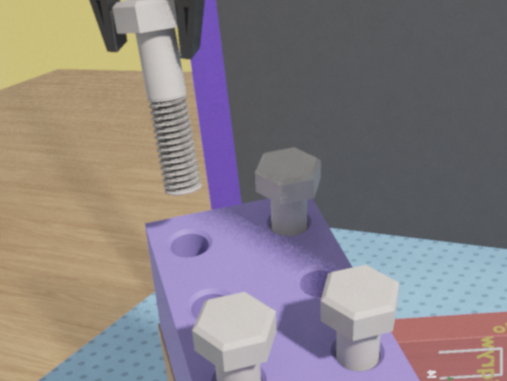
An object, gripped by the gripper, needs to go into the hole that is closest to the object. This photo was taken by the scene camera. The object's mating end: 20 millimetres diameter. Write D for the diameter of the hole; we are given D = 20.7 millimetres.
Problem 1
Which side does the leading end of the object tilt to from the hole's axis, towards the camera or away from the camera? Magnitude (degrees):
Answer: Towards, 18.6°
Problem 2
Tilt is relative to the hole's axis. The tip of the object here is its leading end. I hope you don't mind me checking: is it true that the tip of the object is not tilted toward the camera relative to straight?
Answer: No
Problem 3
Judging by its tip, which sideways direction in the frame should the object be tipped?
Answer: Left
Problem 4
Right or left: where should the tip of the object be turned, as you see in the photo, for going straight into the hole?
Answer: left
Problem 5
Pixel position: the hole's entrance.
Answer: (189, 242)
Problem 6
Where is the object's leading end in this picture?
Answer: (183, 189)
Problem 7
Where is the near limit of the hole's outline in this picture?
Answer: (190, 254)
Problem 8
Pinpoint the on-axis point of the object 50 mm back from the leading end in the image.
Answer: (166, 93)
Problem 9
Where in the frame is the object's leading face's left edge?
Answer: (165, 192)
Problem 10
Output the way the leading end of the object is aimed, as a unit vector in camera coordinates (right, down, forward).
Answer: [0.14, 0.94, 0.33]
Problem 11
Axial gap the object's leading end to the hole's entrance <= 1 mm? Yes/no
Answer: No
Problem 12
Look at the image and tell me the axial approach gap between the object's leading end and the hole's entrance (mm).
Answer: 35 mm
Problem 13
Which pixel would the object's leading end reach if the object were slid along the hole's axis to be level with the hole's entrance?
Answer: (189, 242)
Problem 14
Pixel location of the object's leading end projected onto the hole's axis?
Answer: (183, 189)
